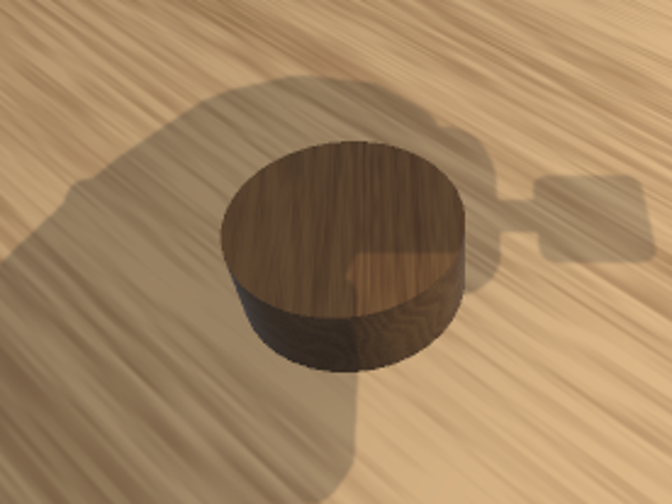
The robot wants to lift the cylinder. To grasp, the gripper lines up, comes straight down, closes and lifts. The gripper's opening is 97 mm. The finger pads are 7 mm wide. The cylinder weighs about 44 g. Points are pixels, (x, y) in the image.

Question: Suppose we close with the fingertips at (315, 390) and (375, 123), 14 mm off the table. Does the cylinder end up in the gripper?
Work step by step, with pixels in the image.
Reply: Way in: clear.
The fingers overlap it by 9 mm from their tips.
Width at the pads: 62 mm
Once gripped, the pads press on it head-on.
Weight: about 44 g
Center of mass: (349, 252), 1 mm horizontally from the middle of where it's gripped
The pads can hold that.
Answer: Yes
